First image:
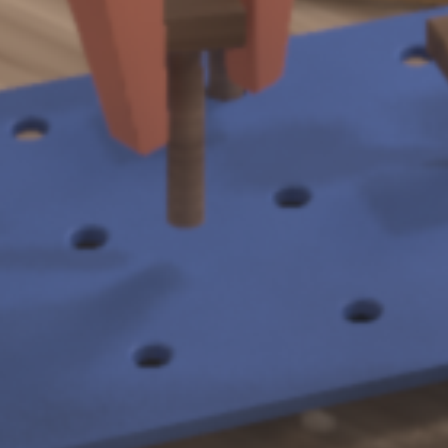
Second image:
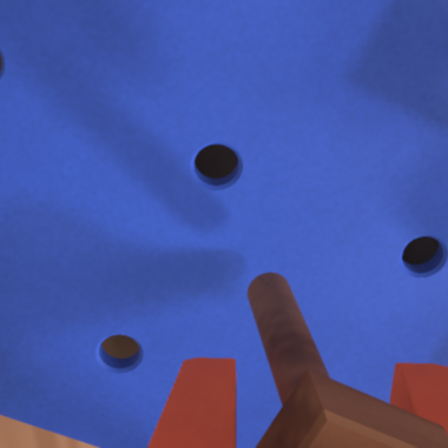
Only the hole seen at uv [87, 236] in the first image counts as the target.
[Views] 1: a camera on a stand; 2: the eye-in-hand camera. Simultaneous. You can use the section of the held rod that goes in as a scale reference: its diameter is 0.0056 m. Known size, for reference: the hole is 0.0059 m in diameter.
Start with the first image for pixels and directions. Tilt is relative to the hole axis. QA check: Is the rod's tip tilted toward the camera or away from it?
The tip is tilted 6° toward the camera.
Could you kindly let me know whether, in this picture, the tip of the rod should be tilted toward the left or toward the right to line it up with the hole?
The tip should be tilted toward the right.
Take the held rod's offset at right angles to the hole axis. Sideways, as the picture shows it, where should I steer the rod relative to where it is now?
Further left
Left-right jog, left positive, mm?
15 mm
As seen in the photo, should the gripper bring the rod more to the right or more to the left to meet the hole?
It should bring it more to the left.
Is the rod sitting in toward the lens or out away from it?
in
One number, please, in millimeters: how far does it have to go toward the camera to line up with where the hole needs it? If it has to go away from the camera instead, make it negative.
-7 mm
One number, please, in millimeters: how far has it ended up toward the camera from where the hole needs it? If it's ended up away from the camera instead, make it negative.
+7 mm
